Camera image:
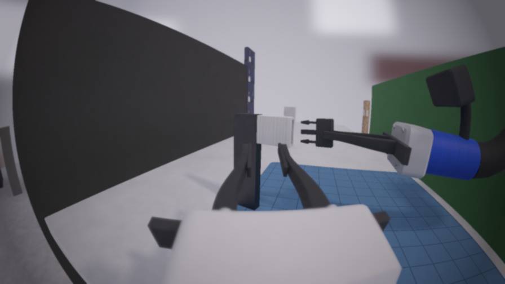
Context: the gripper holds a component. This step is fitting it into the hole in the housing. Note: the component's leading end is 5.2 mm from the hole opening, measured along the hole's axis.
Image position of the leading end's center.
[301, 131]
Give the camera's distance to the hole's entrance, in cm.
20.1 cm
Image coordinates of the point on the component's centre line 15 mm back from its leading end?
[313, 132]
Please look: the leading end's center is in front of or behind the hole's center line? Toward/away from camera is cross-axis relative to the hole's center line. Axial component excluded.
Behind
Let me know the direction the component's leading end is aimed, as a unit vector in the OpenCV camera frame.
[-0.76, -0.07, 0.64]
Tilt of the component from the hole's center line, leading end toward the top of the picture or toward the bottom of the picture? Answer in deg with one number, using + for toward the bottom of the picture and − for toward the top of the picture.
+3
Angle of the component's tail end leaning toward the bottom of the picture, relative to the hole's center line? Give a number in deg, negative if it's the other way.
-3
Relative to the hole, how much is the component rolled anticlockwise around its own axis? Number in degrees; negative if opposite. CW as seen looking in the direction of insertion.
-2
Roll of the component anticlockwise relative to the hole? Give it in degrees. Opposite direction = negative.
-2
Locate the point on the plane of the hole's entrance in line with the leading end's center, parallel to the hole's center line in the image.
[297, 131]
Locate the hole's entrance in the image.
[292, 132]
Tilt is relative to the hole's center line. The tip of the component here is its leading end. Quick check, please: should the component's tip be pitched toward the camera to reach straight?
Yes
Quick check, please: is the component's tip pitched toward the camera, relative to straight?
No
